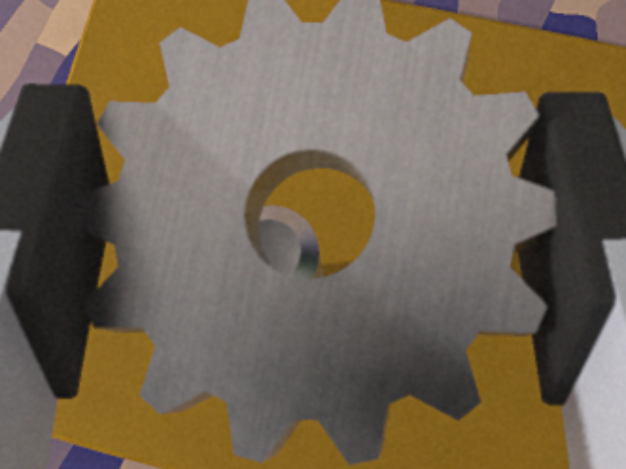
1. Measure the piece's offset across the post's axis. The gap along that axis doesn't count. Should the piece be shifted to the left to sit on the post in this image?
Yes
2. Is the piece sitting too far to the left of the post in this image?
No
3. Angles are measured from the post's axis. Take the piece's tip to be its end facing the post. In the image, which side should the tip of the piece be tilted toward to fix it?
Left
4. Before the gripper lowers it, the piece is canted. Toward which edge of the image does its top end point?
Left
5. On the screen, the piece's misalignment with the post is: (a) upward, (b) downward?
(a) upward
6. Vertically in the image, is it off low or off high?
High
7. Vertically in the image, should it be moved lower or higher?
Lower
